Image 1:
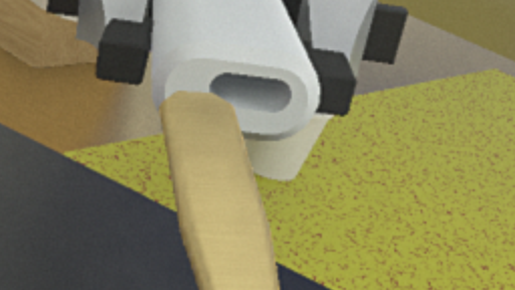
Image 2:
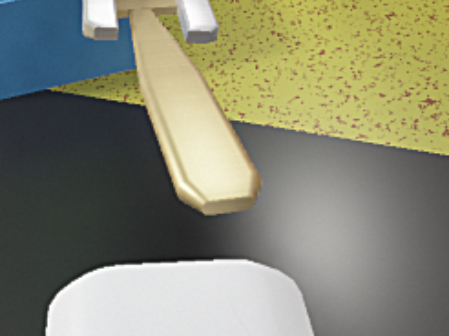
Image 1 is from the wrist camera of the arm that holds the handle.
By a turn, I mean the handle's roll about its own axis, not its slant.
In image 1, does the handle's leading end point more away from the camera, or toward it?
away

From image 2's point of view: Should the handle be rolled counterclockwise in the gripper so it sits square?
no

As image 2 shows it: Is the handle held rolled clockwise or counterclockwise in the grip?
counterclockwise
